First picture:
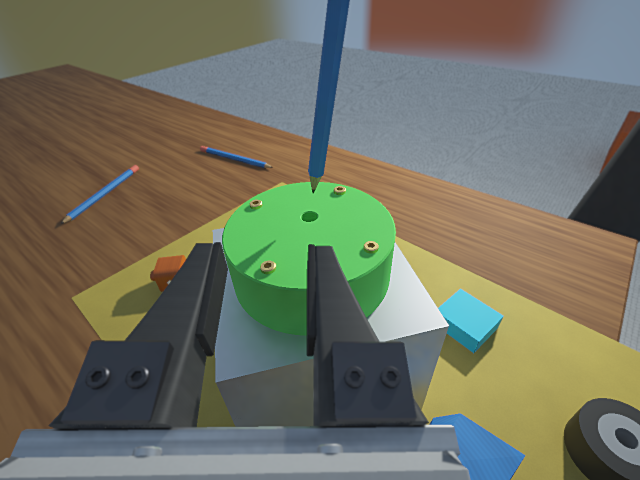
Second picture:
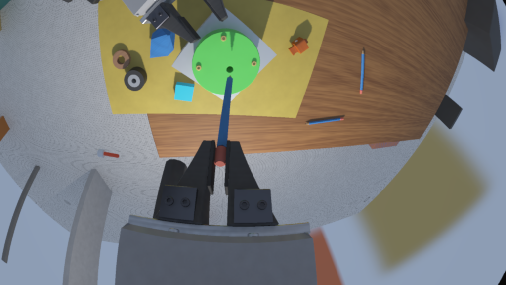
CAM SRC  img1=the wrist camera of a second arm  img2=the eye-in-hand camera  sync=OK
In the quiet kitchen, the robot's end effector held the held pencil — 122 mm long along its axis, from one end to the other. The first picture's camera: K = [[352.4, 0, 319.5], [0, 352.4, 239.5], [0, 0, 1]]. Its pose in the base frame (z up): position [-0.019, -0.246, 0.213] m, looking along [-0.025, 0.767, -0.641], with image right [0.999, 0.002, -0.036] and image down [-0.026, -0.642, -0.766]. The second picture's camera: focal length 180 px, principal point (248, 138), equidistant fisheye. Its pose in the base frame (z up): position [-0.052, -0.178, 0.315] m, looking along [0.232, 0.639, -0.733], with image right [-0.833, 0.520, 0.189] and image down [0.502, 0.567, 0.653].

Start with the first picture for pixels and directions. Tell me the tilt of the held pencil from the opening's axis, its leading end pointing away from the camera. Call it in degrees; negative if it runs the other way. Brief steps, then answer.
If it were straight, the held pencil would be seen about 58° from end-on
It's seen about 55° from end-on
Its back end leans 58 - 55 = 3° toward the camera, so its leading end points away from the camera
So: 3
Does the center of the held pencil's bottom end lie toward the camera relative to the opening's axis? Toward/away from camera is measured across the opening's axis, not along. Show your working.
The first picture: leading end at (313, 192), opening at (309, 216)
The second picture: leading end at (230, 75), opening at (229, 69)
Let g be the gap along the axis, d the offset away from the first picture's camera, and s the offset to the right in the first picture
s ≈ 2.5 mm
In the first picture it looks 10.6 mm out along the axis: 0.81 g + 0.59 d - 0.01 s = 10.6
In the second picture it looks 6.7 mm out along the axis: 0.34 g + 0.87 d + 0.36 s = 6.7
Solving: g = 11.5 mm, d = 2.2 mm
So: no
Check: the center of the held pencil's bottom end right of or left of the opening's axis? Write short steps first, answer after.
Leading end at (313, 192), opening at (309, 216)
Gap along the axis ≈ 11.7 mm
Pushed straight in, it lands at (314, 213)
Its miss has a component of 5.2 px right
Scale that way ≈ 2.08 px/mm
Offset = 5.2 / 2.08 = 2.5 mm
So: right
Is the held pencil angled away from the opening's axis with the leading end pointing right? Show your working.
Leading end at (313, 192)
50 mm back along its center line: (327, 81)
If it were straight, that would be at (306, 78)
The difference has a component of 21.0 px right
At about 2.71 px/mm, that's 21.0 / 2.71 = 7.7 mm
Its back end leans asin(7.7 / 50) = 9° that way, so its leading end points left
So: no
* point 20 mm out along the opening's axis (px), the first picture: (306, 179)
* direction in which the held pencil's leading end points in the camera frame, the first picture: [-0.12, 0.73, 0.67]
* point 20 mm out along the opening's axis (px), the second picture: (231, 75)
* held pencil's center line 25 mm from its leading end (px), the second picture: (228, 85)
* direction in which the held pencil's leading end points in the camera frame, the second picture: [-0.03, -0.70, 0.72]
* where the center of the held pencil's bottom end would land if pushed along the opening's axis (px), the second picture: (229, 71)
